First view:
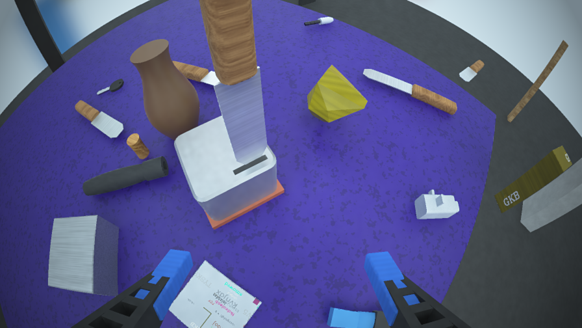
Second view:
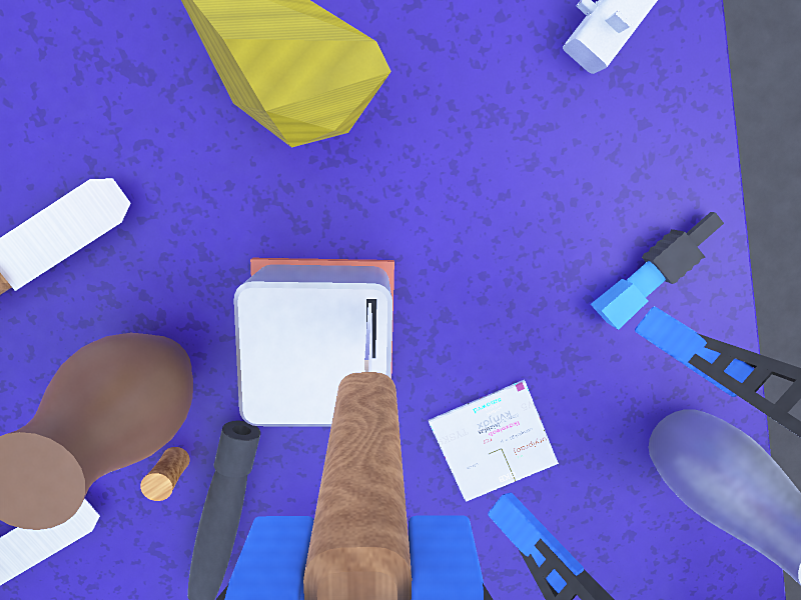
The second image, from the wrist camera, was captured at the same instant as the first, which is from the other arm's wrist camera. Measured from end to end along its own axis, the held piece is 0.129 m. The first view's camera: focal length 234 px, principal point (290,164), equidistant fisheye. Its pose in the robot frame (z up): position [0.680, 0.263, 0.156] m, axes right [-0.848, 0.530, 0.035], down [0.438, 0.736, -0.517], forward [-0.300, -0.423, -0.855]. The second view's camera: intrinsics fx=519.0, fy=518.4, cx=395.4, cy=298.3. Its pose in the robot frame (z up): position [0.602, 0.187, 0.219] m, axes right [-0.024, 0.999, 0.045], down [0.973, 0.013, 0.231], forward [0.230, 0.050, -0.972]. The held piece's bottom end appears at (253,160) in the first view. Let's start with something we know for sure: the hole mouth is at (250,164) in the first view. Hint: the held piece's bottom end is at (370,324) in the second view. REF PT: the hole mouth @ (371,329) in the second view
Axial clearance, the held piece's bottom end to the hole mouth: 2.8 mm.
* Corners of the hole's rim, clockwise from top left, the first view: (232,170), (265,154), (268,158), (235,175)
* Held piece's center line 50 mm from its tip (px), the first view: (241,100)
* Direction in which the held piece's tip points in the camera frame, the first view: [-0.02, 0.52, 0.85]
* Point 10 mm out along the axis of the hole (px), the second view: (371,337)
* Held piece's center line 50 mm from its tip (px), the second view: (368,376)
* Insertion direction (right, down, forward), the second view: [-0.05, -0.23, 0.97]
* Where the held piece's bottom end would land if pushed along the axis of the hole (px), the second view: (370,322)
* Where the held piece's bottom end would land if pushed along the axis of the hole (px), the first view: (253,162)
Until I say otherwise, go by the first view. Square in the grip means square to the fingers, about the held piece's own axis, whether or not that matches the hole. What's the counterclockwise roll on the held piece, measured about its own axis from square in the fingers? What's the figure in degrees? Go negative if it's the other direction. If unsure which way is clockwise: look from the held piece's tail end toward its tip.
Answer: 0
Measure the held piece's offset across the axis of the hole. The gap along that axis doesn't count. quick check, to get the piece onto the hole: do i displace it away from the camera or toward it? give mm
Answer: toward the camera, 1.0 mm
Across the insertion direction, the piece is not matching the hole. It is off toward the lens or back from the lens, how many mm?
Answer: Back from the lens, 1.0 mm.
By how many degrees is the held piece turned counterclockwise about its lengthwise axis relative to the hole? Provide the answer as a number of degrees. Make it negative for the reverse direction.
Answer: +1
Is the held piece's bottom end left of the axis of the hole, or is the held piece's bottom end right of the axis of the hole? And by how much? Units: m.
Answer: Right, 0.0024 m
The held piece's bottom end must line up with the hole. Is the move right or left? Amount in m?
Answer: Left, 0.0024 m
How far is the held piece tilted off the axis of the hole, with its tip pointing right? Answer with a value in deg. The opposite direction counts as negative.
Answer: +1
